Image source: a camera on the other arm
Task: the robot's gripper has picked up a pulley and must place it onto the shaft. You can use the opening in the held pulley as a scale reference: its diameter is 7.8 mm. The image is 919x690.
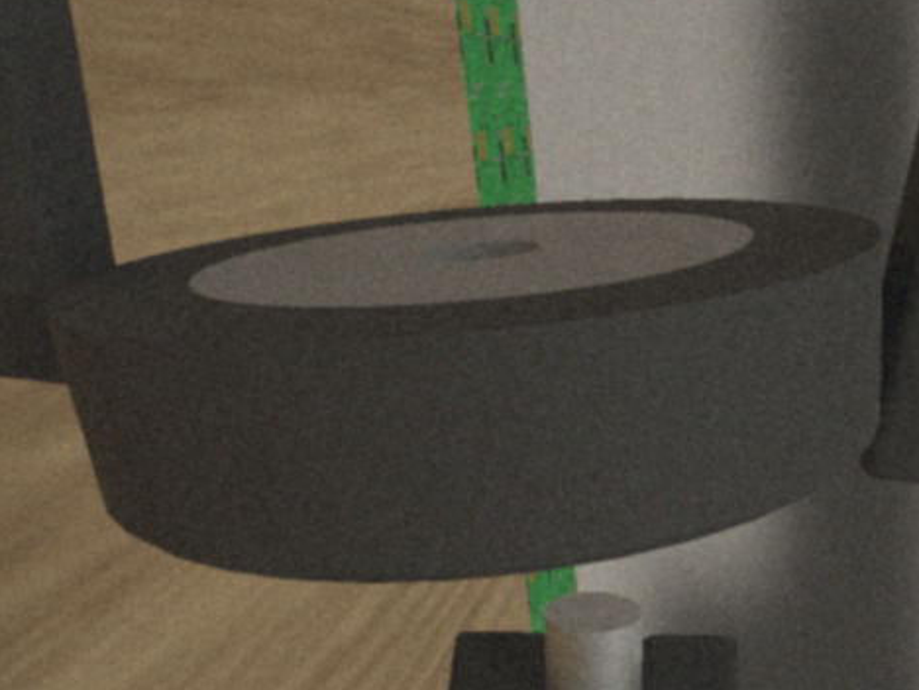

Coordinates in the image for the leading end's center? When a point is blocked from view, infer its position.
(503, 439)
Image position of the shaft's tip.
(593, 611)
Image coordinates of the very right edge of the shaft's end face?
(642, 610)
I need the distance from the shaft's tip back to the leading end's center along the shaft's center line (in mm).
13.5 mm
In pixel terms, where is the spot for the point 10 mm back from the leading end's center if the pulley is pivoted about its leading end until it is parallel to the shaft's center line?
(497, 286)
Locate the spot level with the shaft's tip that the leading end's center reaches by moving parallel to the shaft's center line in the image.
(510, 618)
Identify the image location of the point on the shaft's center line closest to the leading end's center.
(593, 435)
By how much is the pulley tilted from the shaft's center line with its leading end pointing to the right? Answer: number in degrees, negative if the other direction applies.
5
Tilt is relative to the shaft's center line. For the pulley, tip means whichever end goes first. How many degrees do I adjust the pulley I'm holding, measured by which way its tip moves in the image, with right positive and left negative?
-5°
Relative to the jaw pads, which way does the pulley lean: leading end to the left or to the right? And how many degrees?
Right, 11°
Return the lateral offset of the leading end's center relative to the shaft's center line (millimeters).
6.2 mm
